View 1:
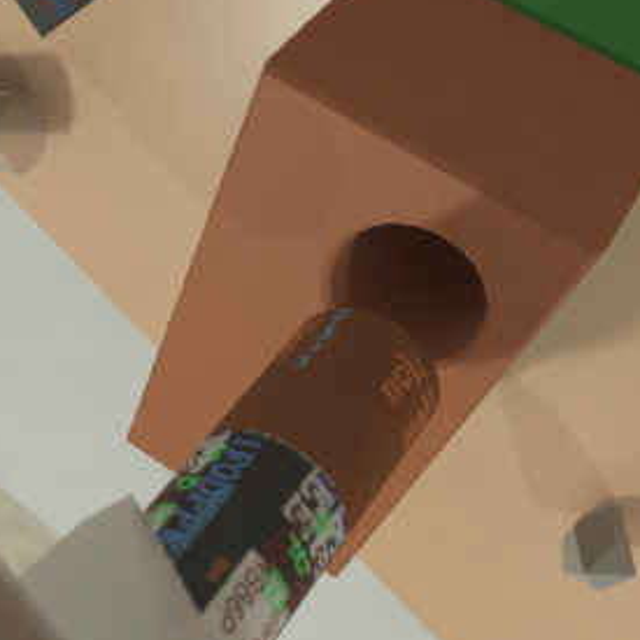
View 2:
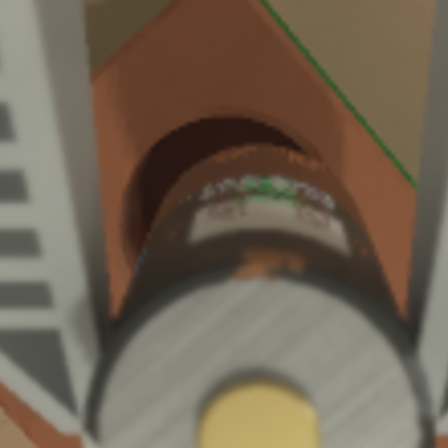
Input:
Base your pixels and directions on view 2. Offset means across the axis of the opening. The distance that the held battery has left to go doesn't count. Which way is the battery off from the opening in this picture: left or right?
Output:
right

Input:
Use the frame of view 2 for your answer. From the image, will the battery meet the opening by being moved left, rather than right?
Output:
Yes

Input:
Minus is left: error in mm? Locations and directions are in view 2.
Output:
3 mm

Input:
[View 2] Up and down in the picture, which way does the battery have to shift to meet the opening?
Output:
Up

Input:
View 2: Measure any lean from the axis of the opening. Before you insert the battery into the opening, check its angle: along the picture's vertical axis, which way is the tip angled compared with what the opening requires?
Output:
Up

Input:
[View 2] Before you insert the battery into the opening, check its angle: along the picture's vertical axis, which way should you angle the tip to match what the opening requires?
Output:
Down

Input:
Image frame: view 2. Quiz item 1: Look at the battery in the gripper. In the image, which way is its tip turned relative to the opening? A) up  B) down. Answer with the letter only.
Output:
A
